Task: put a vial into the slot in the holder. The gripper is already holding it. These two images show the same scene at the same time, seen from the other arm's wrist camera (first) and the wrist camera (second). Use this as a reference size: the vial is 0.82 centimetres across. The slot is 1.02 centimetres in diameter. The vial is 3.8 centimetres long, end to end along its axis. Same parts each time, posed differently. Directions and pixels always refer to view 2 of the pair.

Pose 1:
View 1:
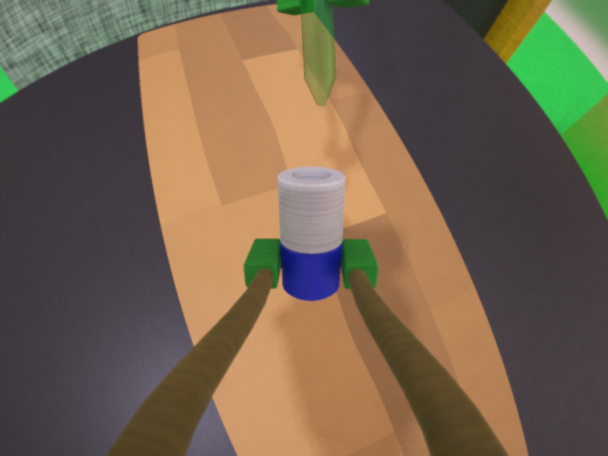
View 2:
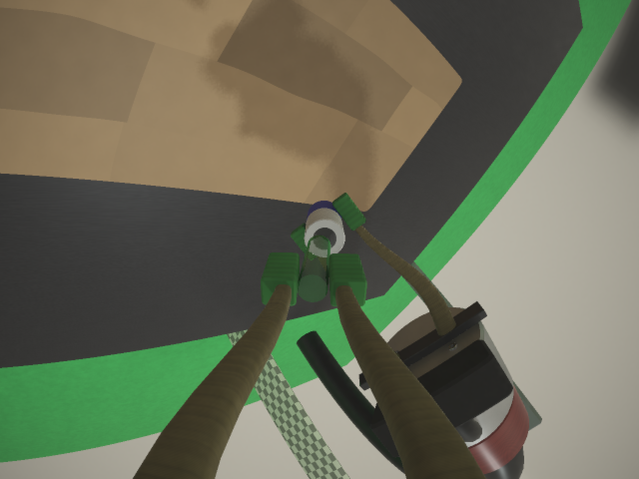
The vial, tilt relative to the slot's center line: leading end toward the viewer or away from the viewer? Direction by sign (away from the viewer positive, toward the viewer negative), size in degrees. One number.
0.2

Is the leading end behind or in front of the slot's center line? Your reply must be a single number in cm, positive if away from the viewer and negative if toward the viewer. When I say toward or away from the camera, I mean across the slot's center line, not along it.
-0.6

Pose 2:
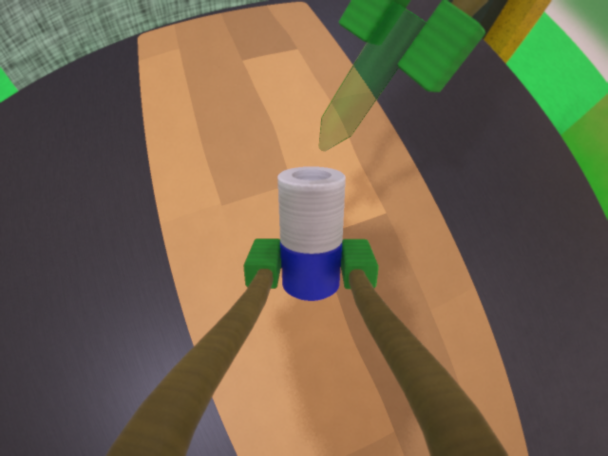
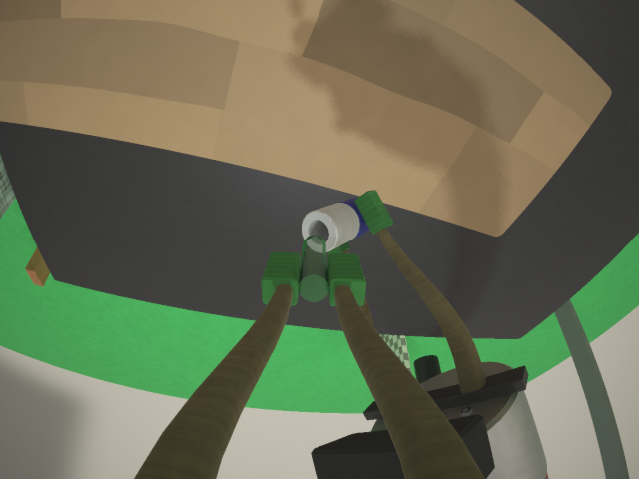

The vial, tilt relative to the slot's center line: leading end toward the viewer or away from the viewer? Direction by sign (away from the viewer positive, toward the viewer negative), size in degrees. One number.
30.6

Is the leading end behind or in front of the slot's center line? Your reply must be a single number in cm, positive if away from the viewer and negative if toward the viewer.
-0.3

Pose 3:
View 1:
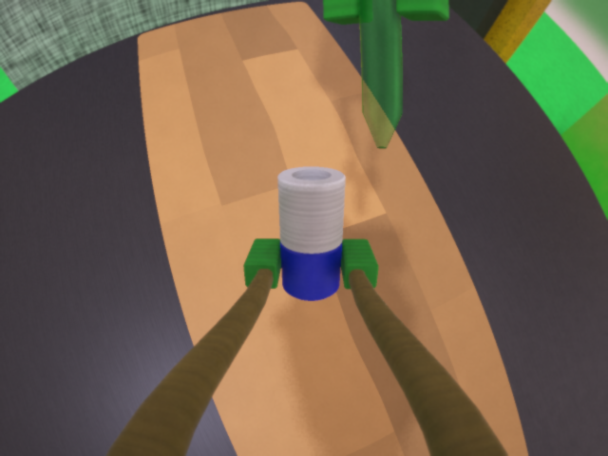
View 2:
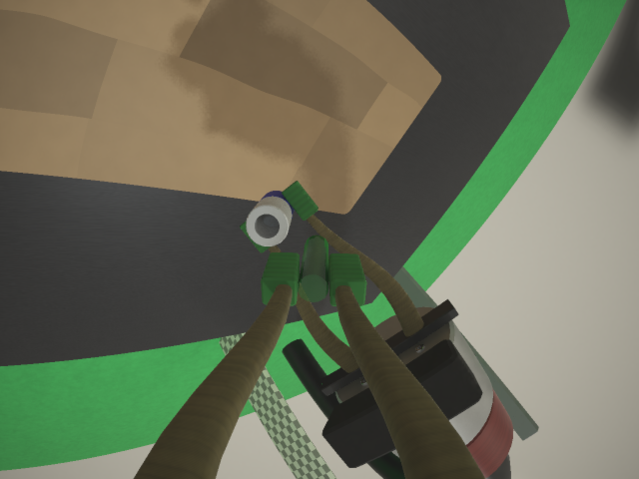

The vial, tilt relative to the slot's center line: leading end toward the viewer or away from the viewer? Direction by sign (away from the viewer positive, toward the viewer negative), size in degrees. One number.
-2.1
